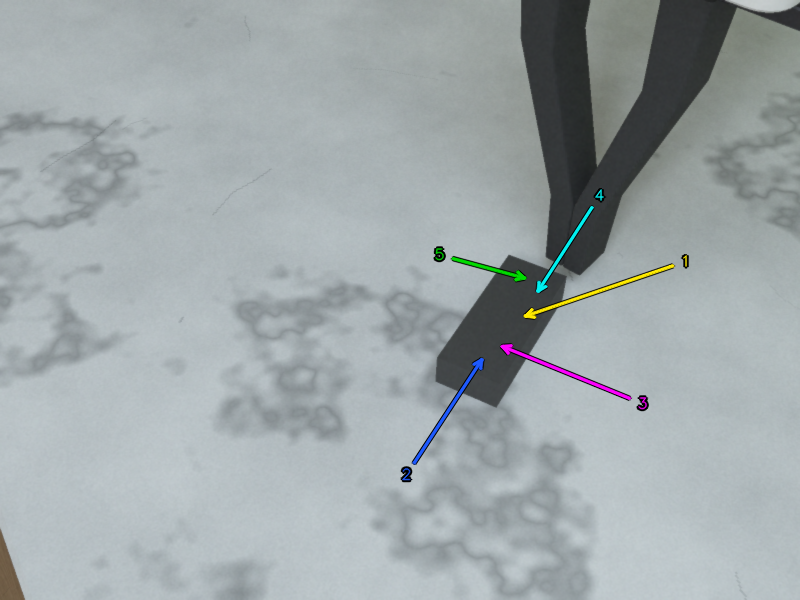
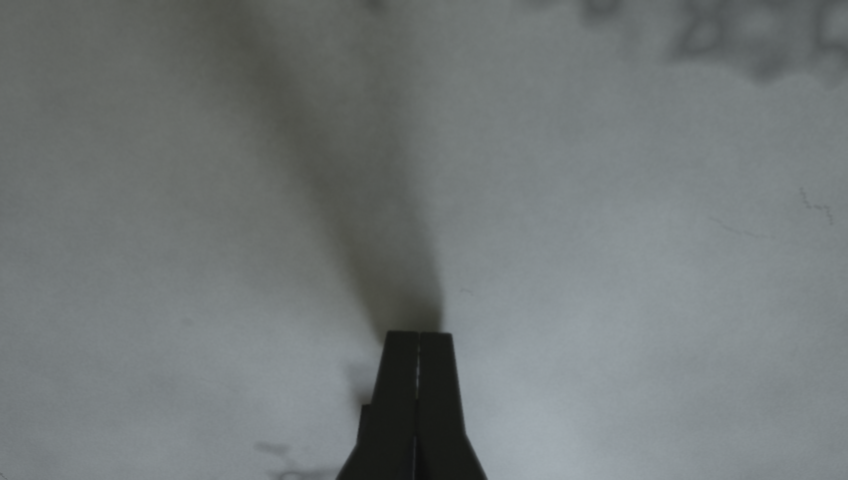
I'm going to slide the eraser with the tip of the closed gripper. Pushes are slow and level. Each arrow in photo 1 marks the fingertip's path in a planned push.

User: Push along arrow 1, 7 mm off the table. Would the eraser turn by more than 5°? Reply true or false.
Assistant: true
